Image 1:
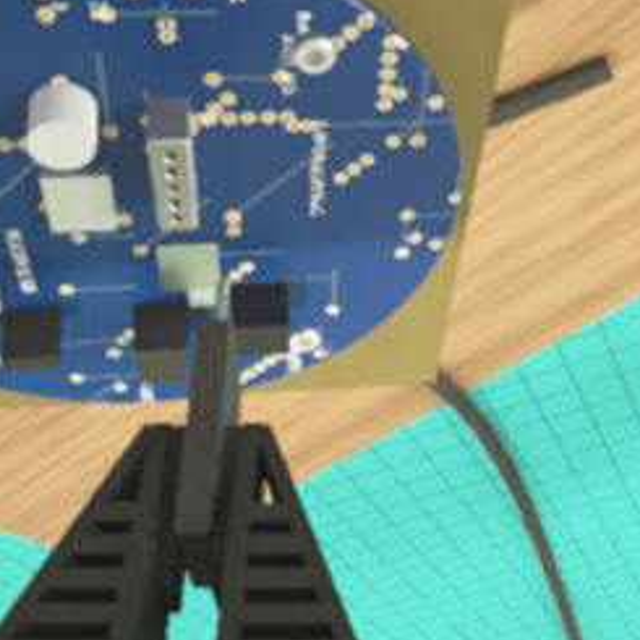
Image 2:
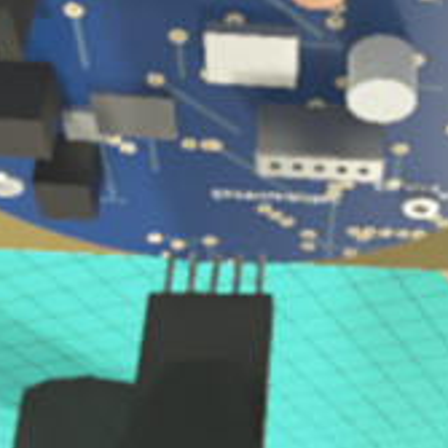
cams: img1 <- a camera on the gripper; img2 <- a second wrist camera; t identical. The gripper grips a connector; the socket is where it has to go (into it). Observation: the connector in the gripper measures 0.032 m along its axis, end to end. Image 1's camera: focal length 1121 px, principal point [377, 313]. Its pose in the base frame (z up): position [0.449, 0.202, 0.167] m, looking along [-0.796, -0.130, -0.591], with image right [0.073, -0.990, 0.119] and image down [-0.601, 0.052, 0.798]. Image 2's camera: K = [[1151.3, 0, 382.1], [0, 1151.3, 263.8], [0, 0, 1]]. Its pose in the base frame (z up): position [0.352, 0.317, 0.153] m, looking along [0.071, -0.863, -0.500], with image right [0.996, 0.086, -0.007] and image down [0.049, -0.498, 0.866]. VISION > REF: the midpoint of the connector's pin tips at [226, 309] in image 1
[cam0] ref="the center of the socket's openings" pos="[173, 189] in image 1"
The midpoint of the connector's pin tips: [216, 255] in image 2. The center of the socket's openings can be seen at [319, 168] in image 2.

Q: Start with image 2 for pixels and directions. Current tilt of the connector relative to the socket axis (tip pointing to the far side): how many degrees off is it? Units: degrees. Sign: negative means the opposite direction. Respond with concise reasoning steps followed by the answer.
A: If it were straight, the connector would be seen about 60° from end-on
It's seen about 53° from end-on
Its tail end leans 60 - 53 = 7° to the near side, so its tip points to the far side
Answer: +7
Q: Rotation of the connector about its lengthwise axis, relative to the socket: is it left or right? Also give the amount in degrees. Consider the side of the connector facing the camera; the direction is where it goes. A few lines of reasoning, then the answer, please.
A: Across its tip, its midline runs from [168, 254] to [265, 255]
Matched to the socket, that would run from [167, 252] to [265, 257]
So it's rolled about 4° left
Answer: 4° left
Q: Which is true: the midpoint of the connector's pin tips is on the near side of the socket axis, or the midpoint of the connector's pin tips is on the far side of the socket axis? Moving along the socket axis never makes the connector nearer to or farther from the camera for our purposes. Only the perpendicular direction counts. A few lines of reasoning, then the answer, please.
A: Image 2: tip at [216, 255], socket at [319, 168]
Image 1: tip at [226, 309], socket at [173, 189]
Let g be the gap along the axis, d the offset away from image 2's camera, and s the offset to the right in image 2
s ≈ -11.0 mm
In image 2 it looks 10.3 mm out along the axis: 0.82 g + 0.57 d + 0.03 s = 10.3
In image 1 it looks 5.8 mm across the axis (right is positive): 1.0 d - 0.02 s = 5.8
Solving: g = 9.1 mm, d = 5.6 mm
Answer: far side
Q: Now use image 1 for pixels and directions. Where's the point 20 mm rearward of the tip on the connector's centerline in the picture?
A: [210, 459]
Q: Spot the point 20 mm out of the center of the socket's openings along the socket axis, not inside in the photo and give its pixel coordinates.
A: [176, 331]
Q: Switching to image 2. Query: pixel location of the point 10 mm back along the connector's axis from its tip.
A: [209, 328]
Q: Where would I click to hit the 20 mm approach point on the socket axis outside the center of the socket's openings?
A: [313, 324]
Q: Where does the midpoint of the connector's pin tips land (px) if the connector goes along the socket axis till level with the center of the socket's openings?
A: [223, 188]
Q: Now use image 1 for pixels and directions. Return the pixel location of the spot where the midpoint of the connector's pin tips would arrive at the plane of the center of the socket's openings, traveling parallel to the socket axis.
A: [223, 250]
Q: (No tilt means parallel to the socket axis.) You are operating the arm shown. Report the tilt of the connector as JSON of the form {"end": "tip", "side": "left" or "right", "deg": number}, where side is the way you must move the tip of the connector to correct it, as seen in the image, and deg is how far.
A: {"end": "tip", "side": "left", "deg": 7}
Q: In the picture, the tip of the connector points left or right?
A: right
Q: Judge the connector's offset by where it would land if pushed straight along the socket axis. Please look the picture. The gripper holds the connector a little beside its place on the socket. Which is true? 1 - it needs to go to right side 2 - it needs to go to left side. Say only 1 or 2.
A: 2
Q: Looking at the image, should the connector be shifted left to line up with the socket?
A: Yes
